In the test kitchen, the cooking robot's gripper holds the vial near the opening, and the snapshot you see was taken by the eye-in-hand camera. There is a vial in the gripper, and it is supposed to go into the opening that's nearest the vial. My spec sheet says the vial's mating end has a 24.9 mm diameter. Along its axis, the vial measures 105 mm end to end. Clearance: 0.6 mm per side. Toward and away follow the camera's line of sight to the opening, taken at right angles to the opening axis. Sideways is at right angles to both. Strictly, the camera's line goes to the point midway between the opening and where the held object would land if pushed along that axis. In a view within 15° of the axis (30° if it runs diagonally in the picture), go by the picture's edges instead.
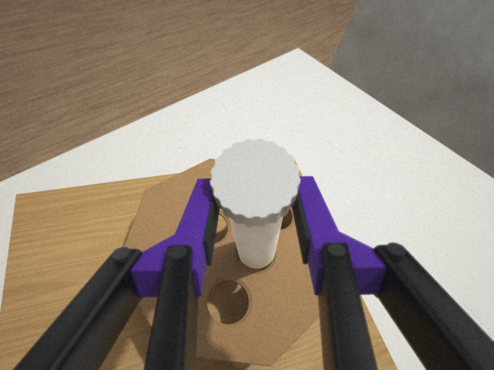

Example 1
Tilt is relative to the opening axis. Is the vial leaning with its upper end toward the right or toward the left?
Its upper end is leaning toward the left.
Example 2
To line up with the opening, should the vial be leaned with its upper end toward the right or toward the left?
Its upper end should be leaned toward the right.
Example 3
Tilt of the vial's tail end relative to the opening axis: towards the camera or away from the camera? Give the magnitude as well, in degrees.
towards, 13°
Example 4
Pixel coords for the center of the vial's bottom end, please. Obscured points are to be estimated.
[256, 249]
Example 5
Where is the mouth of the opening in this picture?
[255, 252]
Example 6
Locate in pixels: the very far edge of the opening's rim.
[263, 237]
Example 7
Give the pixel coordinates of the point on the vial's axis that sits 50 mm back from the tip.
[256, 226]
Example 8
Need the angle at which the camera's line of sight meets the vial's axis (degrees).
14°
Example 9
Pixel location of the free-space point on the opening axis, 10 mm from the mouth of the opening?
[258, 246]
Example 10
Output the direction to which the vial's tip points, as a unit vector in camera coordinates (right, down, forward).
[0.04, 0.45, 0.89]
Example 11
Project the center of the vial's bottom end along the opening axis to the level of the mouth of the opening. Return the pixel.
[254, 253]
